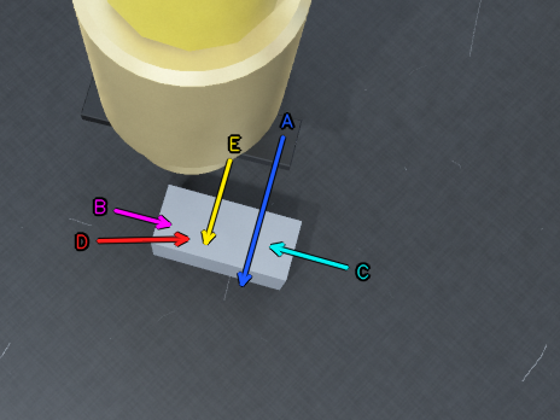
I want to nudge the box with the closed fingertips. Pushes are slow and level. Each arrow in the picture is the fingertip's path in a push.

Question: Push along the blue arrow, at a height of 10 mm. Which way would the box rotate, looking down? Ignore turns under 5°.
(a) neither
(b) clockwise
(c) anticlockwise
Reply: b
